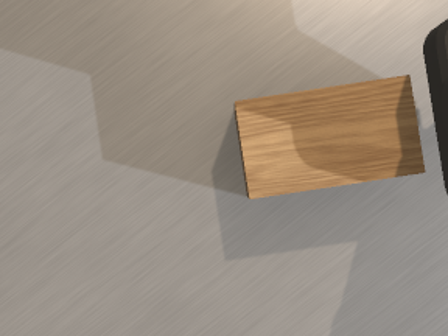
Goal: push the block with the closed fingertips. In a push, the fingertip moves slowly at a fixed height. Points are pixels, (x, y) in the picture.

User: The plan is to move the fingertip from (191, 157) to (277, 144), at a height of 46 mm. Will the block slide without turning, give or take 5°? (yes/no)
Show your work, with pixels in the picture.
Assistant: In the picture, it goes mostly right.
The center of mass is at (323, 139). Projected to the push's height, it's at (327, 137).
The push's line passes through the center of mass.
Pushing right, through the center of mass, slides it with almost no turn.
Answer: yes
